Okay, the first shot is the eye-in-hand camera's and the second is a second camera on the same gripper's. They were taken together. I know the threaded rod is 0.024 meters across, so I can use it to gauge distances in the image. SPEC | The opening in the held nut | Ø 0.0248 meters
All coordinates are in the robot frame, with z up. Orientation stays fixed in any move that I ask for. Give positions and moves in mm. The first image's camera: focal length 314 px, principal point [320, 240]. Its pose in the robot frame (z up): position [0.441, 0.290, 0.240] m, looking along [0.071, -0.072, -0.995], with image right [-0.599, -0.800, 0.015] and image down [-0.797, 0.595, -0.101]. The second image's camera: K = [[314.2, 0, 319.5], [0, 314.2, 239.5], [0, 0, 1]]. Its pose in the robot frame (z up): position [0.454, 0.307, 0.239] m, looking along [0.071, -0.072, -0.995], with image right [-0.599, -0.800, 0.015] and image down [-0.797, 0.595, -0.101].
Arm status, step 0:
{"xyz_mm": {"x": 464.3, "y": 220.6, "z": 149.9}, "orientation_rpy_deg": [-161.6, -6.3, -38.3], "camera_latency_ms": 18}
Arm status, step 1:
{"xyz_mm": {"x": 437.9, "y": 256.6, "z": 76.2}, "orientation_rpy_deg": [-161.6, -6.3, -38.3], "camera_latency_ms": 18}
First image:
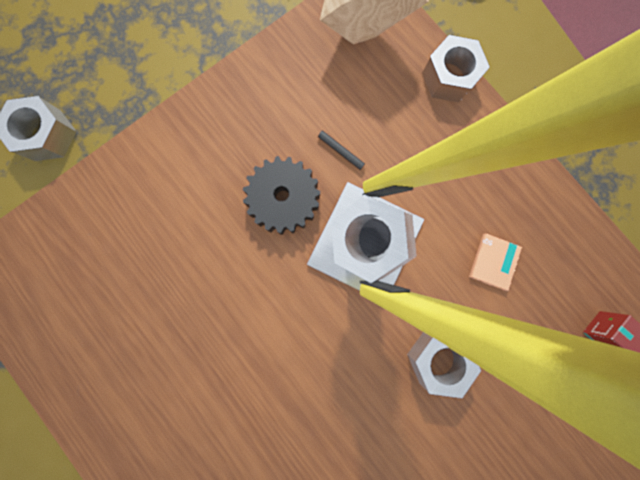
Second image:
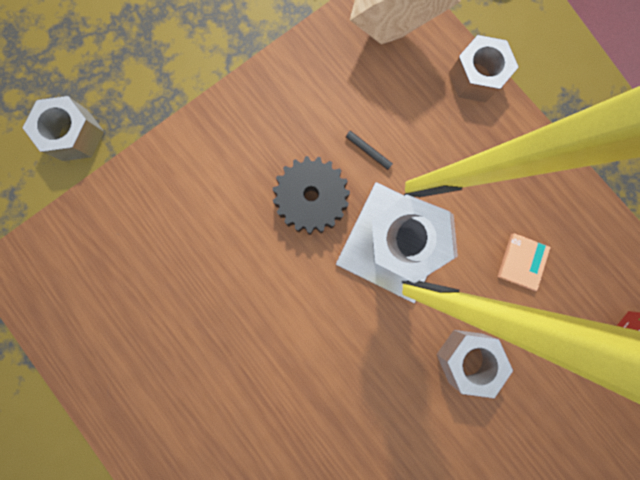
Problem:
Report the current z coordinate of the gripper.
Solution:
76.2 mm

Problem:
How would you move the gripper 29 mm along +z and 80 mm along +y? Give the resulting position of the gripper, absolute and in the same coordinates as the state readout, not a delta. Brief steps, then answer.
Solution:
Now at {"x": 437.9, "y": 256.6, "z": 76.2}
Move by {"x": 0.0, "y": 80.0, "z": 29.0}
x: 437.9 + 0.0 = 437.9
y: 256.6 + 80.0 = 336.6
z: 76.2 + 29.0 = 105.2
=> {"x": 437.9, "y": 336.6, "z": 105.2}

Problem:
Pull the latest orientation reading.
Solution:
[-161.6, -6.3, -38.3]
